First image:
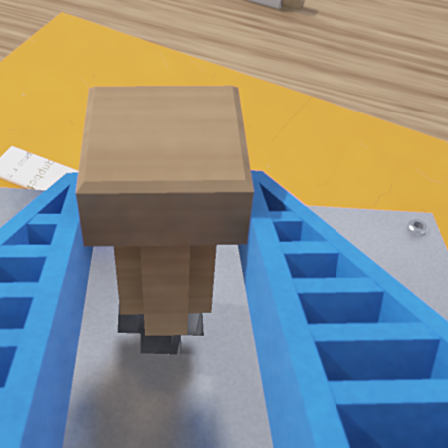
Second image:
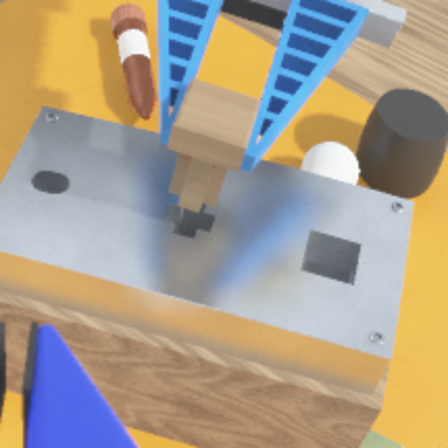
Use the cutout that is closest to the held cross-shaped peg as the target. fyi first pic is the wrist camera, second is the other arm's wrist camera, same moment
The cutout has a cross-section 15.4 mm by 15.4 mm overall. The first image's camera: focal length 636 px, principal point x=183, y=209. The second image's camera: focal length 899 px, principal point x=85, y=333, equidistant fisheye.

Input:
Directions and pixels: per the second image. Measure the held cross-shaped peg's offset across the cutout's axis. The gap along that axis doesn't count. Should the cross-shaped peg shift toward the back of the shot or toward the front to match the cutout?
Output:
Toward the front

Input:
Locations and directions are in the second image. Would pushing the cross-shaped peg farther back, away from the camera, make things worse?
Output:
Yes

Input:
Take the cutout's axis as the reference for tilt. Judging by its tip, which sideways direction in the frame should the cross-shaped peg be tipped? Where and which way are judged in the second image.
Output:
Right

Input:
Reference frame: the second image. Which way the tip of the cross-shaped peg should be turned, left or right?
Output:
It should be turned to the right.

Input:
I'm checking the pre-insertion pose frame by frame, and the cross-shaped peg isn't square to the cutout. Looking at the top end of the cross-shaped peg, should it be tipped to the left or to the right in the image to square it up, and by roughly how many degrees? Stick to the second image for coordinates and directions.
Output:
To the left, about 6°
